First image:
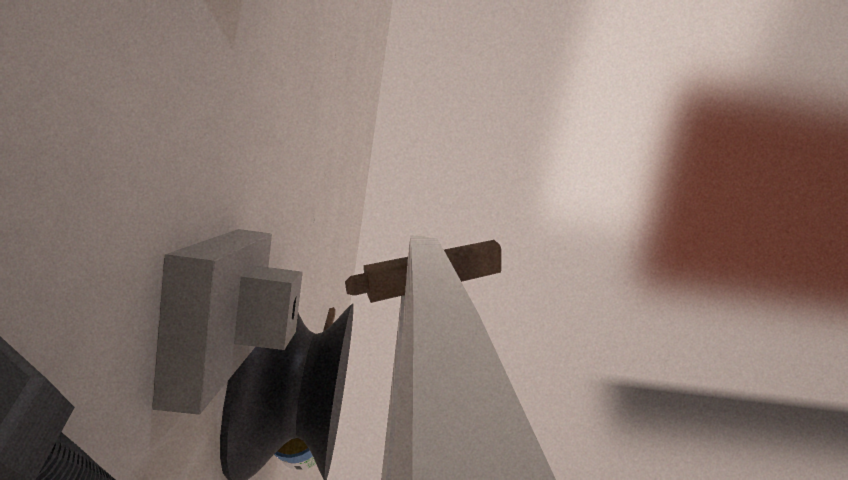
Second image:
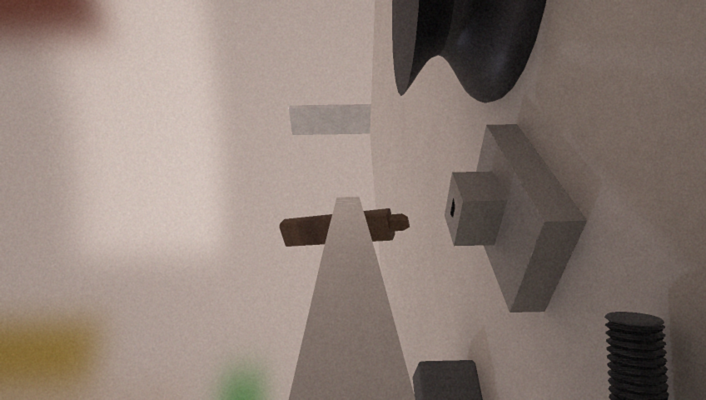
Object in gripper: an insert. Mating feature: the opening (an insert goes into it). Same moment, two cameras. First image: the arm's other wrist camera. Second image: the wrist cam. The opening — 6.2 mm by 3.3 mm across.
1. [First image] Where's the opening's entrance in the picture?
(293, 308)

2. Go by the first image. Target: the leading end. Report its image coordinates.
(346, 288)

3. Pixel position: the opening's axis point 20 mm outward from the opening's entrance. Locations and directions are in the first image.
(373, 318)

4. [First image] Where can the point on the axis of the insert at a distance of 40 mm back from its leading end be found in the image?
(490, 257)

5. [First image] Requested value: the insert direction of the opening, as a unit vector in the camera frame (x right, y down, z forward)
[-0.99, -0.14, -0.08]

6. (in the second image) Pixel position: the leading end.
(408, 222)

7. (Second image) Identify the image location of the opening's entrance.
(452, 209)

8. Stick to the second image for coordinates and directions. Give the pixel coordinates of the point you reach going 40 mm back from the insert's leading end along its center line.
(291, 232)

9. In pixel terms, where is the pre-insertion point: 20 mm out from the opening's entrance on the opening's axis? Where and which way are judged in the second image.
(383, 210)

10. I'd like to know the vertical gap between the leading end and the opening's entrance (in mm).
12.1 mm

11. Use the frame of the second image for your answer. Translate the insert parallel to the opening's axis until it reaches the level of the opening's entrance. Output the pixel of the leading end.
(448, 222)

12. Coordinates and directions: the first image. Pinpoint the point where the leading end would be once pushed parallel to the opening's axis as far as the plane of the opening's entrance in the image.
(298, 282)

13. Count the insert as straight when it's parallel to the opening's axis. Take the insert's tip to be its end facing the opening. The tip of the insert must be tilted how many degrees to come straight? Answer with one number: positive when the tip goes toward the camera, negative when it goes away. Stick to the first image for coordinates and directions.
-9.0°

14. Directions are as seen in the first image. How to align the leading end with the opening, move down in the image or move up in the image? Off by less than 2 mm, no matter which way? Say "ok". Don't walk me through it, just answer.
down

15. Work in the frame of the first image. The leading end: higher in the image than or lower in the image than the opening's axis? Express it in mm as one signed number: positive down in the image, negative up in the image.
-6.6

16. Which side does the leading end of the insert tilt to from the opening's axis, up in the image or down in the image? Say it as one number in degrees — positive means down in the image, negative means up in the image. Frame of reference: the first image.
19.8

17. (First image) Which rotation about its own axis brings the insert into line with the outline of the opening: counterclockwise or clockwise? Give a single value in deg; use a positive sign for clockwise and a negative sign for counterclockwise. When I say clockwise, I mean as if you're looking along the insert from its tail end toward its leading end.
15.4

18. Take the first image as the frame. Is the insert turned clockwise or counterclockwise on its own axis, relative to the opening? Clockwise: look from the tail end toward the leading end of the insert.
counterclockwise

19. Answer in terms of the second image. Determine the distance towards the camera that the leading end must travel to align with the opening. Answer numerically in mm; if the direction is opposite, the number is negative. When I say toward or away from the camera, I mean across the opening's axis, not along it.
5.4
